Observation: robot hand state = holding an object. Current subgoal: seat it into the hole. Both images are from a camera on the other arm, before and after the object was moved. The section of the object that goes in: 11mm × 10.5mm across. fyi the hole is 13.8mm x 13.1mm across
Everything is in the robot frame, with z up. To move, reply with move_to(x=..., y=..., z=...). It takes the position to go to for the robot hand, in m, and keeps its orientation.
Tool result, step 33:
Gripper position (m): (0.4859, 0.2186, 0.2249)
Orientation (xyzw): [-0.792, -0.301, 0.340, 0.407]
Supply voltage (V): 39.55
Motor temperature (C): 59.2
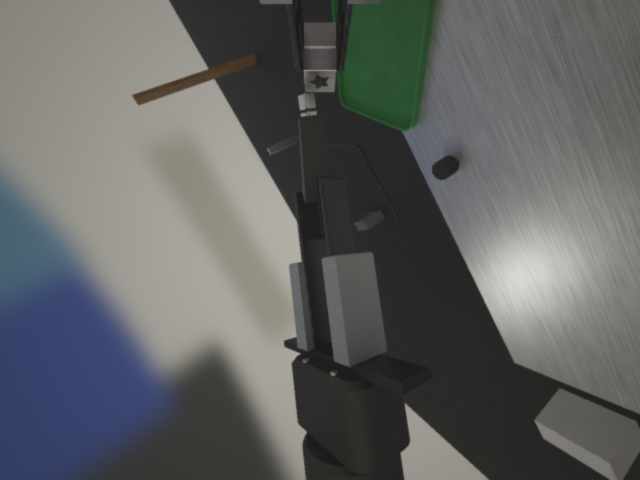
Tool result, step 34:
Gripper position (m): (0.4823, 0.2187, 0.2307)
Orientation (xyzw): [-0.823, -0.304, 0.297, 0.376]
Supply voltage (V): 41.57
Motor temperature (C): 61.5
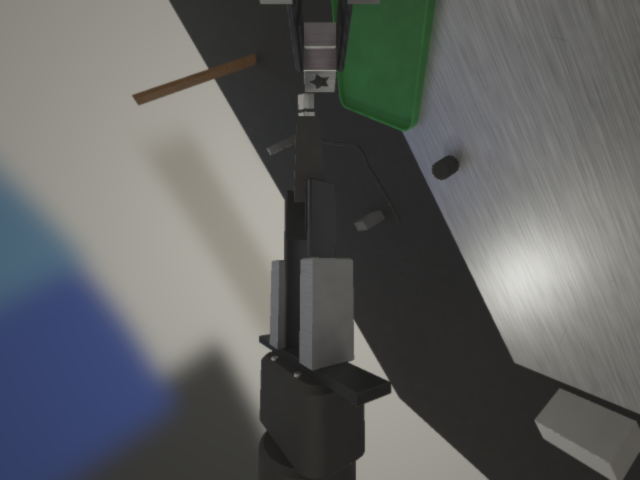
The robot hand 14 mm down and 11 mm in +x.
move_to(x=0.4933, y=0.2187, z=0.2167)
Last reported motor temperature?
61.5 C
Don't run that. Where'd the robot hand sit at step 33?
(0.4859, 0.2186, 0.2249)
